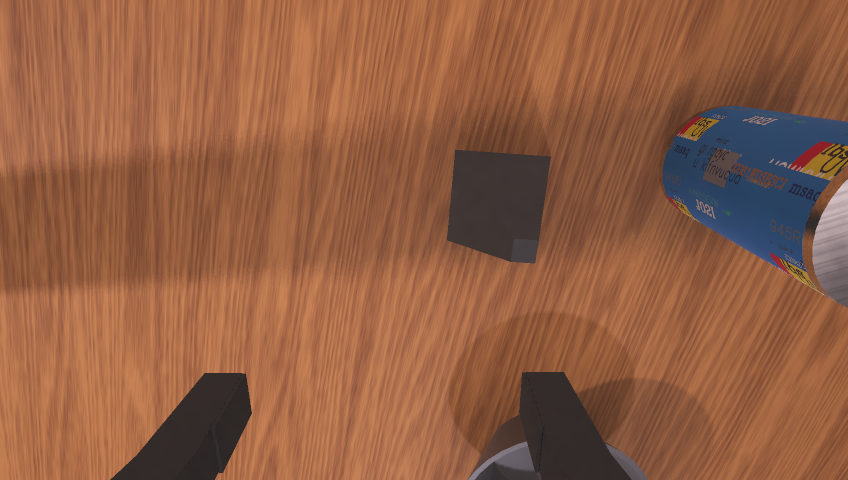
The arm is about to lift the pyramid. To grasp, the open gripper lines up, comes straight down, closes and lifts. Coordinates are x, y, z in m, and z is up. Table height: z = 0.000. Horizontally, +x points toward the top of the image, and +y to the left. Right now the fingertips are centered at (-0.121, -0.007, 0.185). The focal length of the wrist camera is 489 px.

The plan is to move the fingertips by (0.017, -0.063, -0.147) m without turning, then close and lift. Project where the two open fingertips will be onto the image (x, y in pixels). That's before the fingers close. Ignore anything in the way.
(461, 184) and (591, 184)

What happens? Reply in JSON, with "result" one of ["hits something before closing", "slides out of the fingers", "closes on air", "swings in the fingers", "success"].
{"result": "success"}
